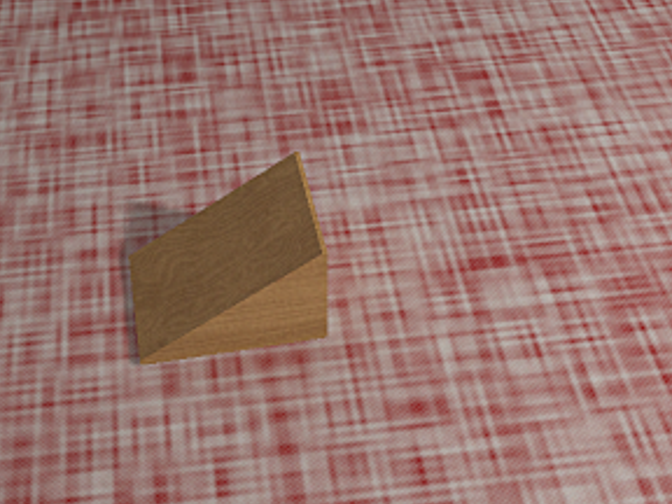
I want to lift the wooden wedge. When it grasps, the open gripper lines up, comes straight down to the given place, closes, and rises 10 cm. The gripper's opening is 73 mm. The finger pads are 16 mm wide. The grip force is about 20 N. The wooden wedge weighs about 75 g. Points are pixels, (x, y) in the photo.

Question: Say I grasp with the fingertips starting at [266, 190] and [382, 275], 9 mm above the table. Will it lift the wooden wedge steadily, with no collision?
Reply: No.
